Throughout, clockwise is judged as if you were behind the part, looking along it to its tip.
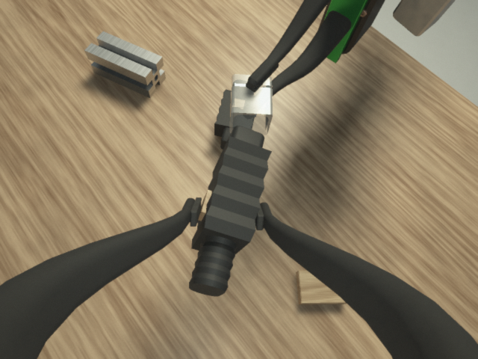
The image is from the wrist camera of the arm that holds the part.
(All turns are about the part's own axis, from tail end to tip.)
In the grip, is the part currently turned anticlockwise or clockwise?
Clockwise

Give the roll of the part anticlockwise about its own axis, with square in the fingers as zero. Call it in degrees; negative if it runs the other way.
-13

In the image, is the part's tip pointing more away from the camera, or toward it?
Away
